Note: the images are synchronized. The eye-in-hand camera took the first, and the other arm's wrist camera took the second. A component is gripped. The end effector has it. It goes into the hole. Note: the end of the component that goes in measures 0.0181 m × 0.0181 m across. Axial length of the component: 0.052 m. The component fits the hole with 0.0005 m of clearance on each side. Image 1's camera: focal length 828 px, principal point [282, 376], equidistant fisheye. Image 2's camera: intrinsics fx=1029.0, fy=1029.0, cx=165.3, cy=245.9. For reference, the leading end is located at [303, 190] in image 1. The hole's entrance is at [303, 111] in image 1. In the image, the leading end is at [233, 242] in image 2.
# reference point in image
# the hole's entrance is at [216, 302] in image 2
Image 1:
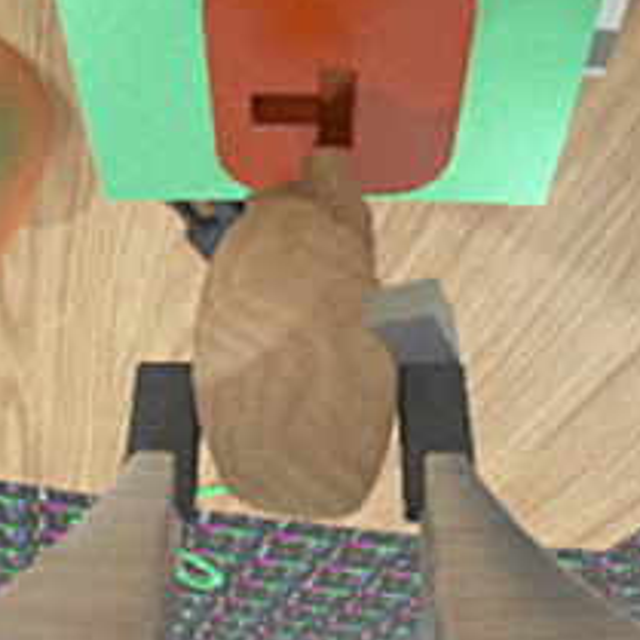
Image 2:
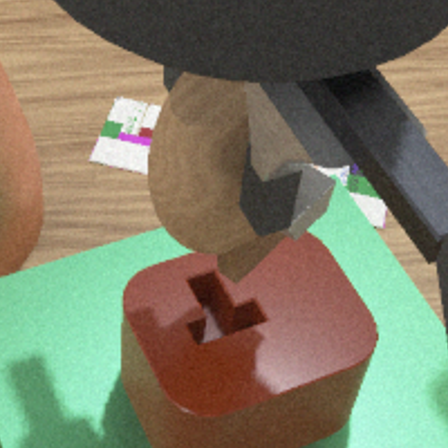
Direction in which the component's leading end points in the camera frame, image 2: [0.08, 0.59, 0.80]
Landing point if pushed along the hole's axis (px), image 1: [303, 102]
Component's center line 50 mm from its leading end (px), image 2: [225, 90]
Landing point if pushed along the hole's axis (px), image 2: [224, 299]
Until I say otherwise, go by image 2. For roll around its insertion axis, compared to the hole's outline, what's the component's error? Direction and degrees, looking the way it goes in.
Counterclockwise 23°
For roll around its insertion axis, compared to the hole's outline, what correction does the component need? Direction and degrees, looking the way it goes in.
Clockwise 23°
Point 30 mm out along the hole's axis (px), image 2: [226, 227]
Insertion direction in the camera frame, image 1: [0.01, -0.84, 0.54]
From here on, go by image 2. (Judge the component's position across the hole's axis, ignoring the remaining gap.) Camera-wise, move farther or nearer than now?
Nearer
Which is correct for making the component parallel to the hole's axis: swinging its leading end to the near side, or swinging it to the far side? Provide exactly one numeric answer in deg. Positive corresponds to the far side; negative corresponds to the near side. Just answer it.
-3
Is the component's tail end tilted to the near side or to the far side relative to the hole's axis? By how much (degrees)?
Near side, 3°
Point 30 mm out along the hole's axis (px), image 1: [303, 228]
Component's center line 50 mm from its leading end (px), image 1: [296, 482]
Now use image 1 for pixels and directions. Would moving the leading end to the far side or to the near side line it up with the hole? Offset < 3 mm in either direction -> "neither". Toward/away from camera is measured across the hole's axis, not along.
neither
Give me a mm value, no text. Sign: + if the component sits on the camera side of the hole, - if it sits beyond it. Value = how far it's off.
2.3
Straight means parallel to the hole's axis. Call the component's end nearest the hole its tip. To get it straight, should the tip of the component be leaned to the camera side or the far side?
Lean it 7° to the far side.
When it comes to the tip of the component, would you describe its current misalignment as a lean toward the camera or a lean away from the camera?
Toward
